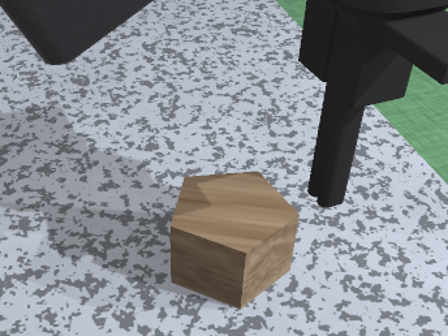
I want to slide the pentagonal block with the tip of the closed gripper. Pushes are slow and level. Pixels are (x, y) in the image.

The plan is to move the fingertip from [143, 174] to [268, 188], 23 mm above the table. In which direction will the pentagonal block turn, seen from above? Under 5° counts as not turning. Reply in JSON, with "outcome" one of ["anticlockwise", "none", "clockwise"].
{"outcome": "clockwise"}
